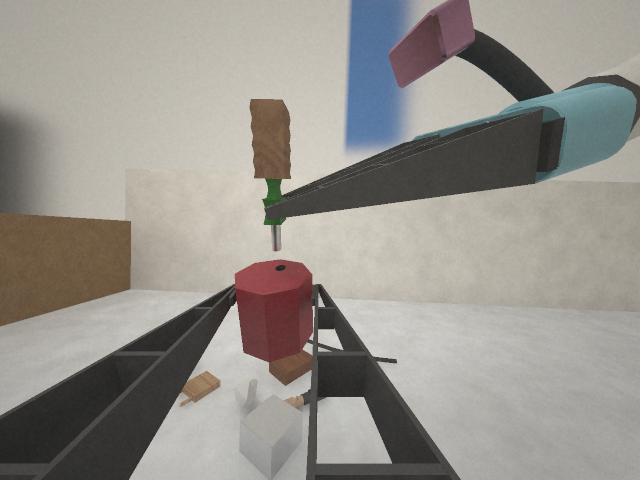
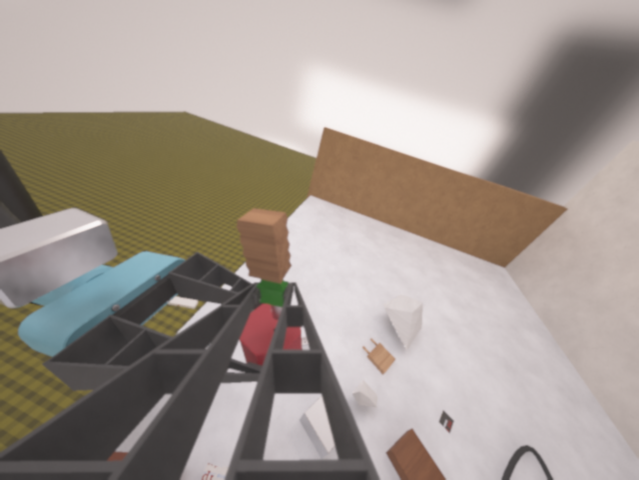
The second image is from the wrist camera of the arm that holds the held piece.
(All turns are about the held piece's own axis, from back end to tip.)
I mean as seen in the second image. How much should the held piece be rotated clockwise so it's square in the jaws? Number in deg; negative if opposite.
-16.2

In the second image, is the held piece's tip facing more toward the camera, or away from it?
away
